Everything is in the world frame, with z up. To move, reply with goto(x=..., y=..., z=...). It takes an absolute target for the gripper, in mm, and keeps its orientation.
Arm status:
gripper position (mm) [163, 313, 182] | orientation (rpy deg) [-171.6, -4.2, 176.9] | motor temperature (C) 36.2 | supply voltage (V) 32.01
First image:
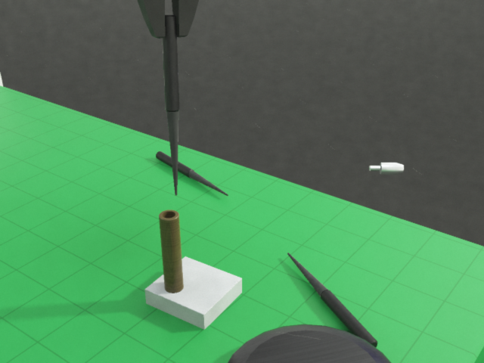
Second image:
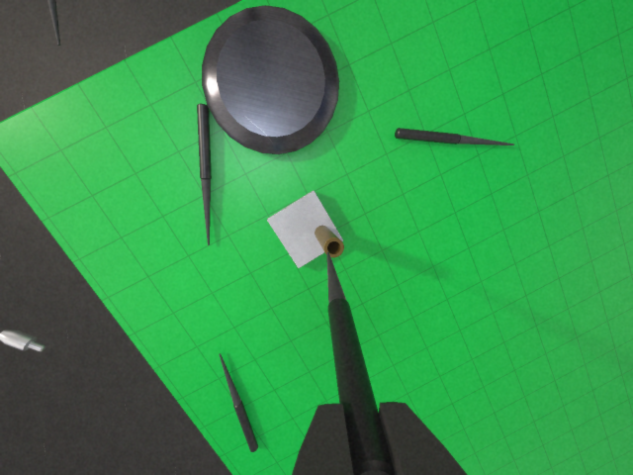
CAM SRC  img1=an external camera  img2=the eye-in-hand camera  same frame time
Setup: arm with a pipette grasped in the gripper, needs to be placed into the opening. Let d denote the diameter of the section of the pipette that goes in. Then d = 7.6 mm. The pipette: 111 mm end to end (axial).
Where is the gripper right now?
[163, 313, 182]
